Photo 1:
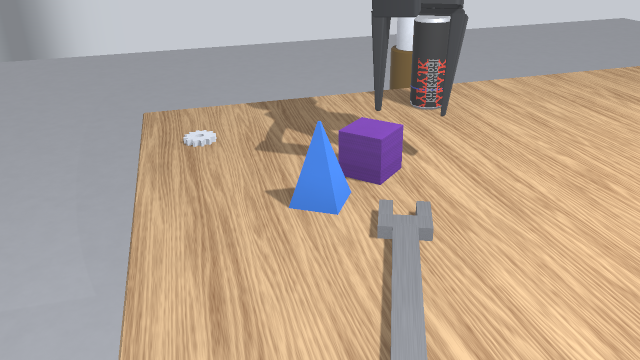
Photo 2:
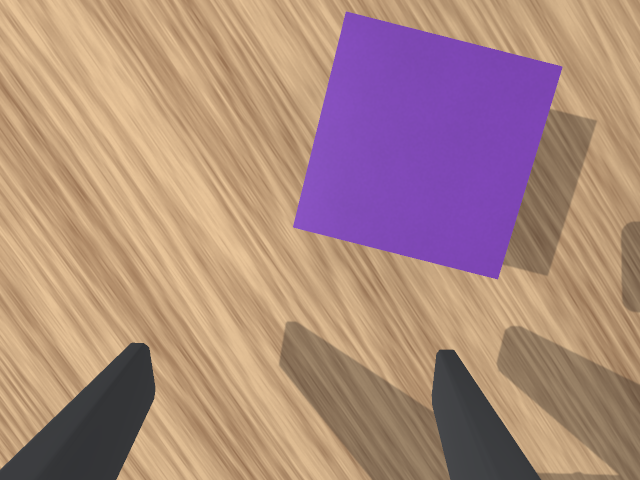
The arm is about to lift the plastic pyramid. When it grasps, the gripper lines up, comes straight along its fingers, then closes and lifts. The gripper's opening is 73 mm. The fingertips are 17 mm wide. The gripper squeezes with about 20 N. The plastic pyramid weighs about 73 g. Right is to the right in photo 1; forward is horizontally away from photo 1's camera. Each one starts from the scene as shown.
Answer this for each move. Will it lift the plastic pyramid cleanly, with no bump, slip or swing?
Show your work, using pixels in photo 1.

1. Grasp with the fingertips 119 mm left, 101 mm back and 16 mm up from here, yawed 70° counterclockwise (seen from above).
Open fingertips: (281, 143) and (329, 122)
Their height above the table: 70 mm
Way in: clear.
Between the pads: nothing. They close 4 mm to the side of it.
Answer: No.

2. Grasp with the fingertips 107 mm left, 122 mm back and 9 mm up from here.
Open fingertips: (284, 142) and (354, 150)
Their height above the table: 63 mm
Way in: clear.
The fingers overlap it by 25 mm from their tips.
Width at the pads: 16 mm
Once gripped, the pads press on it about 15° from head-on.
Weight: about 73 g
Center of mass: (320, 180)
The pads can hold that.
Answer: Yes.

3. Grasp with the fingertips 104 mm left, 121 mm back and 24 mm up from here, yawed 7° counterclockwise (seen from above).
Open fingertips: (285, 129) and (358, 134)
Their height above the table: 78 mm
Way in: clear.
The fingers overlap it by 10 mm from their tips.
Width at the pads: 8 mm
Once gripped, the pads press on it about 15° from head-on.
Weight: about 73 g
Center of mass: (320, 180)
The pads can hold that.
Answer: Yes.
